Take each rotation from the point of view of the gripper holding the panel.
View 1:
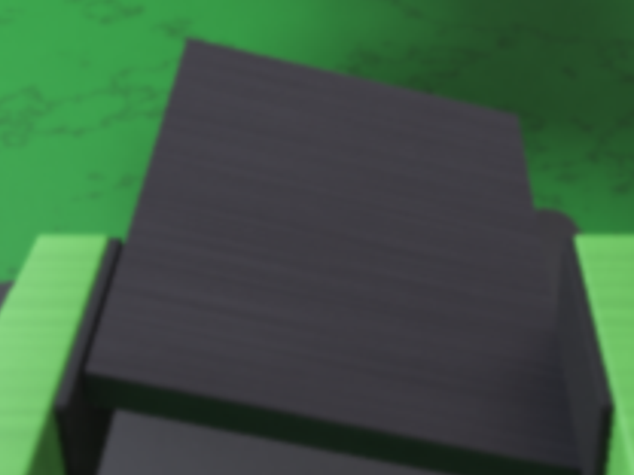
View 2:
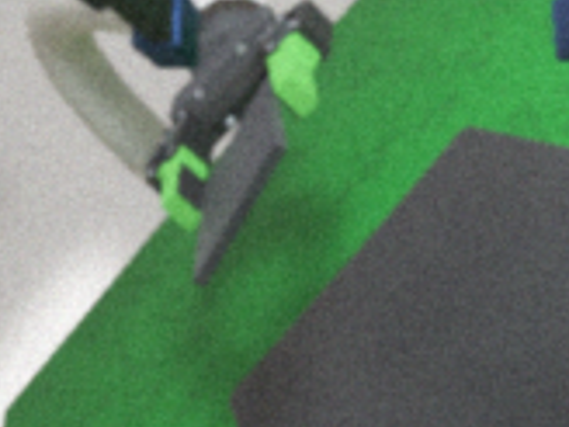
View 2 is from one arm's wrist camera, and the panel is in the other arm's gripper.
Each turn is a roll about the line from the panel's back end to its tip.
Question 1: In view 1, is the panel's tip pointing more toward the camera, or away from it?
away
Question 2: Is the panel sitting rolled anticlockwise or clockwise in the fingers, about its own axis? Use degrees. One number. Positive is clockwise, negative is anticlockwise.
15
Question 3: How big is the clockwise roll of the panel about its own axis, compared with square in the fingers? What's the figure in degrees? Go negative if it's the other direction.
15
